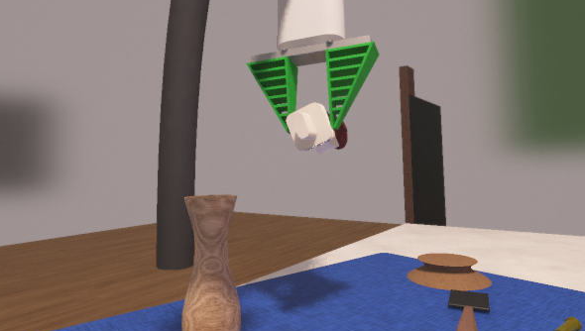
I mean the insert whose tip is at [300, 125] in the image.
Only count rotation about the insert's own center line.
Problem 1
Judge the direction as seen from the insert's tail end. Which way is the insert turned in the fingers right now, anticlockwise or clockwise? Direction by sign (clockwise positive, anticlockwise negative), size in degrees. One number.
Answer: 19
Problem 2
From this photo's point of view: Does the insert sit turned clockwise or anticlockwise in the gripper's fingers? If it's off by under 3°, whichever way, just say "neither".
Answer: Anticlockwise
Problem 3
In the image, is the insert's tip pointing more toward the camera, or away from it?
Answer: Toward
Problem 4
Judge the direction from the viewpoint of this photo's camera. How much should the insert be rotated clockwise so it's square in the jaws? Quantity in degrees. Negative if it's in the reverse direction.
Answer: 19
